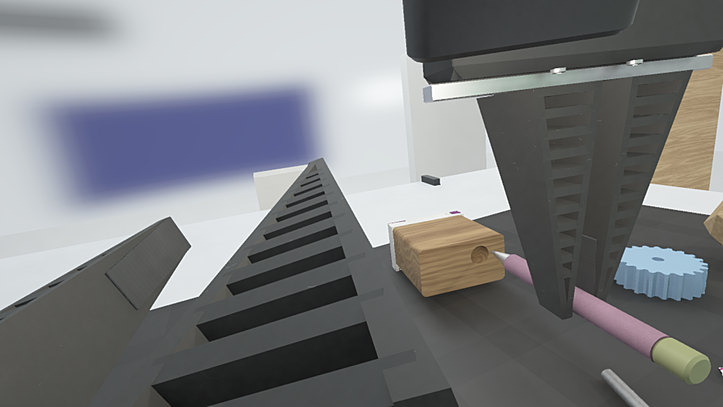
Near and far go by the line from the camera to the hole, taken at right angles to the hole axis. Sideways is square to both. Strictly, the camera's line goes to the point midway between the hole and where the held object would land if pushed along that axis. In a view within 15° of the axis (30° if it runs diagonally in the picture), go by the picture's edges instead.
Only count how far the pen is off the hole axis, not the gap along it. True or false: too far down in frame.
False

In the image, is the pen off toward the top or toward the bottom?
Top

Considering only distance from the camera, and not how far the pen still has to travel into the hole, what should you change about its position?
Move it closer to the camera

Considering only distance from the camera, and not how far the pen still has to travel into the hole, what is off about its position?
It is too far from the camera
